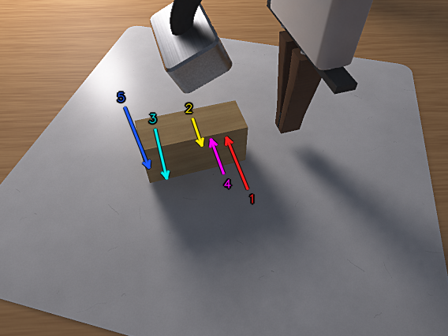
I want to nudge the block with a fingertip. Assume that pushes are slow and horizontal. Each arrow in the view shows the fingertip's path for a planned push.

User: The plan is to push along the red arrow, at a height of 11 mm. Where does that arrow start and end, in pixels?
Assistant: From (247, 188) to (226, 137)

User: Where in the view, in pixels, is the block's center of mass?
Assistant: (192, 141)

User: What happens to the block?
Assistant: It slides, and turns counterclockwise by about 35° (seen from above).
